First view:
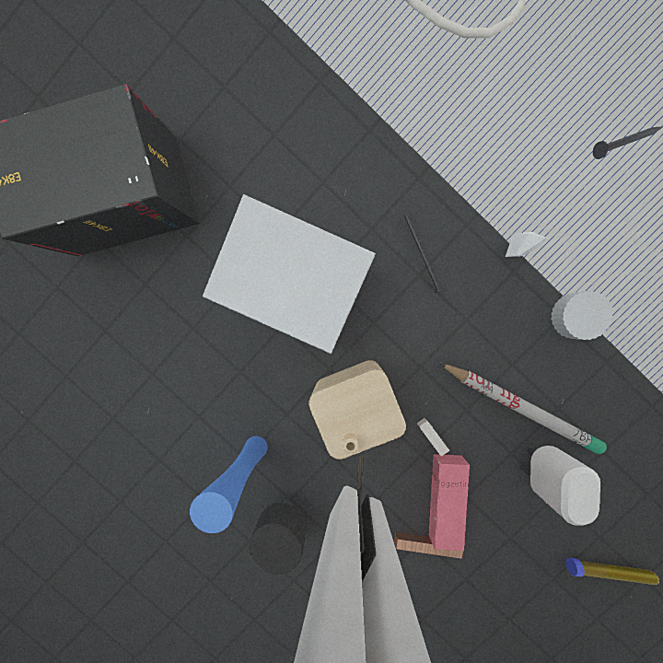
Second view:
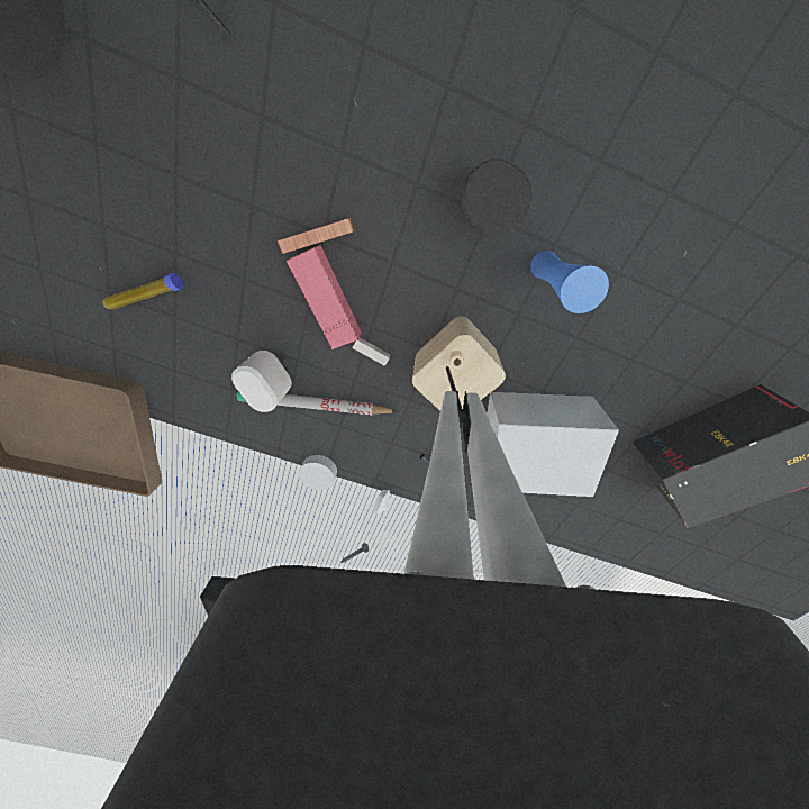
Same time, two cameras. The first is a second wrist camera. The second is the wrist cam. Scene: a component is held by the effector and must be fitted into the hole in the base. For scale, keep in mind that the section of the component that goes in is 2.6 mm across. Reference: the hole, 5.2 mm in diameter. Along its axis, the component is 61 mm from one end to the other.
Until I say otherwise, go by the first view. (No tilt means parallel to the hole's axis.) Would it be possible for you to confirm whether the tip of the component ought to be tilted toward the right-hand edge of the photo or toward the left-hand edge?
It ought to be tilted toward the left-hand edge.
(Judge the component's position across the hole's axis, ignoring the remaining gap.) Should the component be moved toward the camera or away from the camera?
toward the camera
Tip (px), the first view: (361,455)
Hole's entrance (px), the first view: (350,446)
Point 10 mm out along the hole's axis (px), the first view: (350,454)
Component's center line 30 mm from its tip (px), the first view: (359,483)
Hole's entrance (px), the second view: (457,362)
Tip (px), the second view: (446,365)
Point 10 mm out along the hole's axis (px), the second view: (457,368)
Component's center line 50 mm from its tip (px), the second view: (459,406)
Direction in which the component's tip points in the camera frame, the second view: [-0.04, -0.52, 0.85]
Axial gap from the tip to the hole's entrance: 6 mm
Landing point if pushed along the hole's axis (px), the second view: (446,362)
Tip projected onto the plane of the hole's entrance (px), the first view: (361,450)
